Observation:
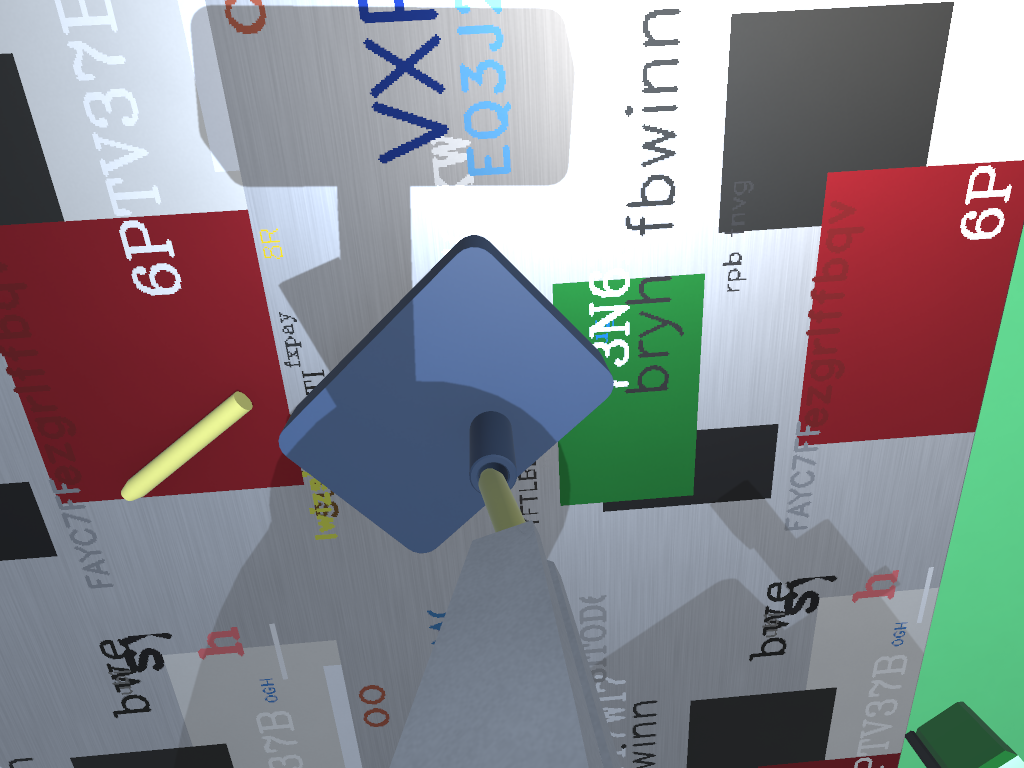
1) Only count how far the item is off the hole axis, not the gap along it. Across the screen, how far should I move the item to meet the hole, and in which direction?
1 mm to the right
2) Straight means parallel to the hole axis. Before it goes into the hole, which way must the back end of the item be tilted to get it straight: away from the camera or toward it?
The back end must be tilted 8° away from the camera.
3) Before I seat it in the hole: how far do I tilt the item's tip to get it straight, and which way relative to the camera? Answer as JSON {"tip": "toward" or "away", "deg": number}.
{"tip": "toward", "deg": 8}
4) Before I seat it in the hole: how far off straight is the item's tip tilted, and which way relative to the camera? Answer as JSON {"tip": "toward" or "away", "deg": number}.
{"tip": "away", "deg": 8}
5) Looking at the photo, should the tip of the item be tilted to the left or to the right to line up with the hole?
To the right.
